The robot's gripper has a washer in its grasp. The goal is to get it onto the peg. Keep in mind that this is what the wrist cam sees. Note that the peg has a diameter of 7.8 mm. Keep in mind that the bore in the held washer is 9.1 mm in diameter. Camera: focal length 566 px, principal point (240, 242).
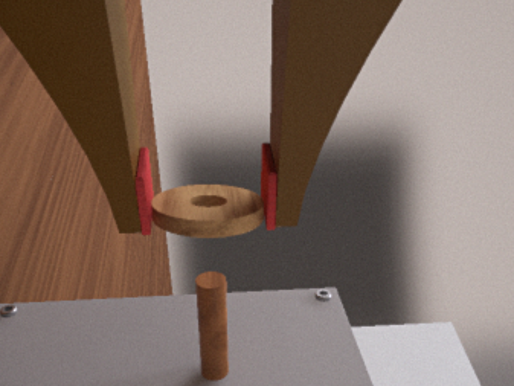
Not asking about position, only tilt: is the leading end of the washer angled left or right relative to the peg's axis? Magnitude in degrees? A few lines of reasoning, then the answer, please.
Leading end at (208, 217)
10 mm back along its center line: (207, 177)
If it were straight, that would be at (206, 178)
The difference has a component of 1.7 px right
At about 4.29 px/mm, that's 1.7 / 4.29 = 0.4 mm
Its back end leans asin(0.4 / 10) = 2° that way, so its leading end points left
Final answer: left, 2°

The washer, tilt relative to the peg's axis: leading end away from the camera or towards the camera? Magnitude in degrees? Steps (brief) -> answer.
If it were straight, the washer would be seen about 63° from end-on
It's seen about 70° from end-on
Its back end leans 70 - 63 = 7° away from the camera, so its leading end points towards the camera
Final answer: towards, 7°

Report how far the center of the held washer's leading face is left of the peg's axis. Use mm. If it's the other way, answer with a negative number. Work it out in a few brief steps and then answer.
Leading end at (208, 217), peg at (210, 279)
Gap along the axis ≈ 17.8 mm
Pushed straight on, it lands at (210, 279)
Its miss has a component of 0.1 px right
Scale that way ≈ 3.91 px/mm
Offset = 0.1 / 3.91 = 0.0 mm
Final answer: 0.0
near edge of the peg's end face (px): (211, 288)
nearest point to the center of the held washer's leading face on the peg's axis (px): (208, 217)
